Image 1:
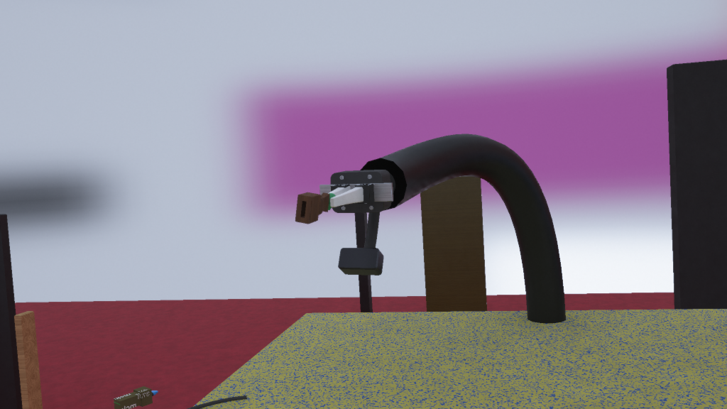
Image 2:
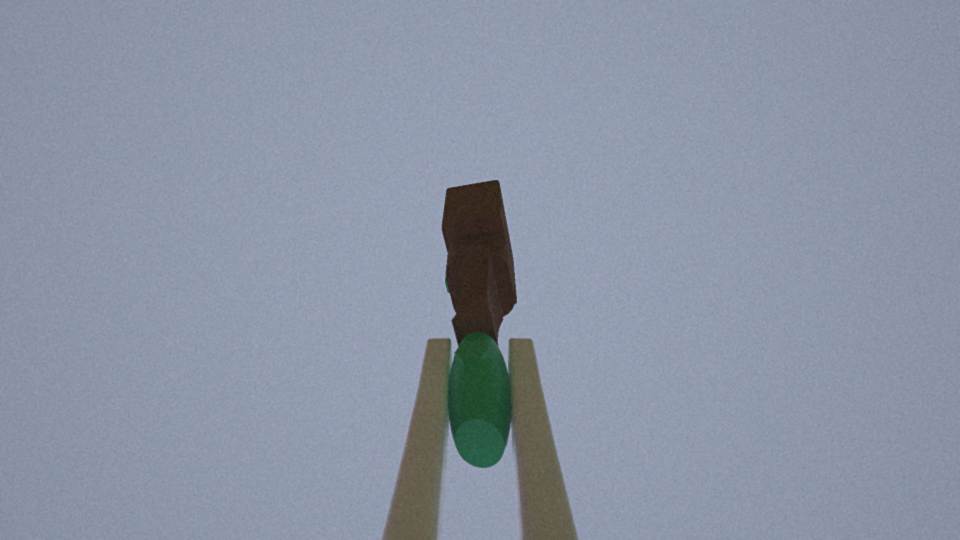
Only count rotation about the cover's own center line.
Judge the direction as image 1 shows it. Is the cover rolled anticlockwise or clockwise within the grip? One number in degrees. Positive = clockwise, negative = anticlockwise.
11
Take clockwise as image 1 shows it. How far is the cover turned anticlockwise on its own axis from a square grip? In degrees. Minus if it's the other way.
-11
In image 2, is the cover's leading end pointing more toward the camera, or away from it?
Away
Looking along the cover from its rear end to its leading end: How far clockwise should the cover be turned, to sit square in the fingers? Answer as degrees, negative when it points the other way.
11
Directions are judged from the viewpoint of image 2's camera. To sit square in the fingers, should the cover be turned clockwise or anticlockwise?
Clockwise
